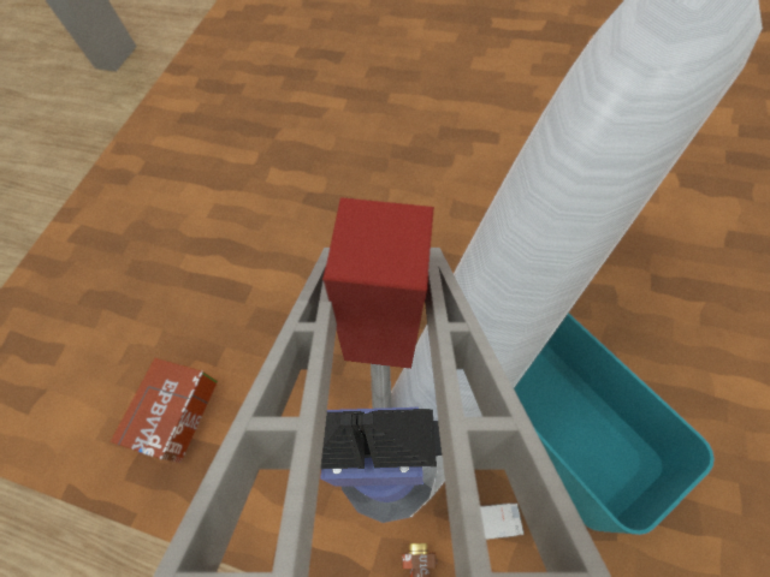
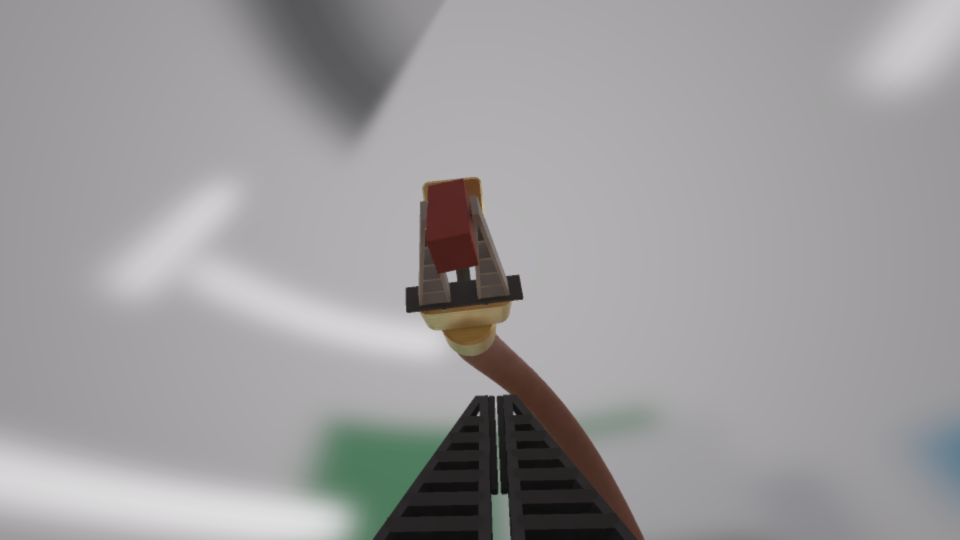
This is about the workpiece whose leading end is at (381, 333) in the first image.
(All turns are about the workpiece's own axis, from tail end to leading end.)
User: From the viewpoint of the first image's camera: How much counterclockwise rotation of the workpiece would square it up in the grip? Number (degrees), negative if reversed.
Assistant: 7
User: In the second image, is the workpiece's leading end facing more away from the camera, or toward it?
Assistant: Toward
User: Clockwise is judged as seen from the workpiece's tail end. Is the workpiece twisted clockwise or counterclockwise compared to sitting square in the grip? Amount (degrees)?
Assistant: Clockwise, 7°
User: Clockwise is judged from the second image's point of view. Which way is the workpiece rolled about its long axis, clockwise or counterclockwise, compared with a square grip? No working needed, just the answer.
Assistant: Counterclockwise
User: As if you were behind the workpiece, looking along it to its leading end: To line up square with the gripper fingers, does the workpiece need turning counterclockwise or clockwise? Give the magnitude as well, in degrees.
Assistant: Counterclockwise, 7°
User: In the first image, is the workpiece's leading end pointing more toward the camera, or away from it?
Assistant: Away
